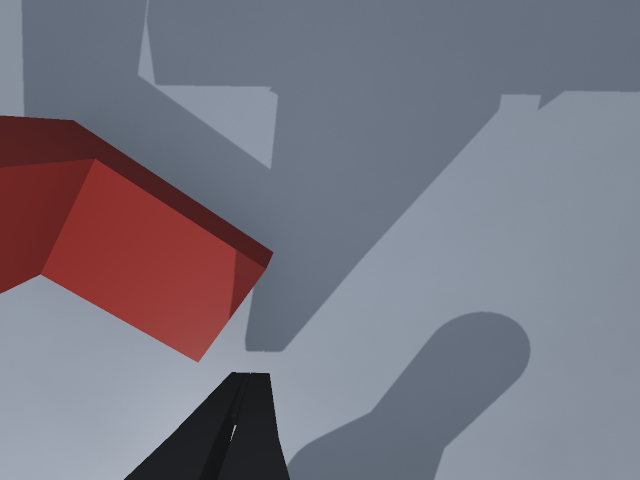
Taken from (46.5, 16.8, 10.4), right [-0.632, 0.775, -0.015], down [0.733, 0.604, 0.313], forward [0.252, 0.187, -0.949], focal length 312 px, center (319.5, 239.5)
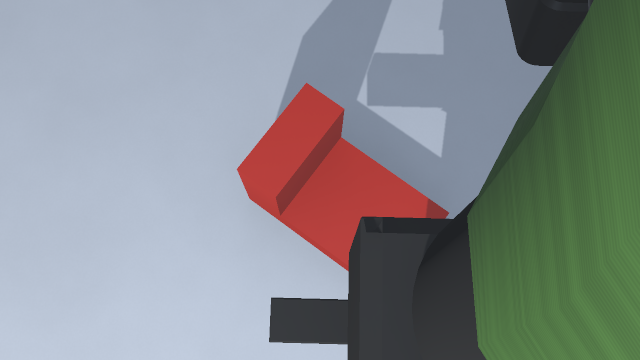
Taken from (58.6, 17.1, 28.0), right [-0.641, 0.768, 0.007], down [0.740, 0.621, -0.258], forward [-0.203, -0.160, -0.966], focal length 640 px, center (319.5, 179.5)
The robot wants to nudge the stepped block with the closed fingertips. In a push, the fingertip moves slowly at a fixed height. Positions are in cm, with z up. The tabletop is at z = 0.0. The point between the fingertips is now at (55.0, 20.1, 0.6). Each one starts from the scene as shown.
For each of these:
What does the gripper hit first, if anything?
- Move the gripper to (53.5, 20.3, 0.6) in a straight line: Nothing
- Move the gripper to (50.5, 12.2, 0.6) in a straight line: The stepped block
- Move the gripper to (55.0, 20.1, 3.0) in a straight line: Nothing
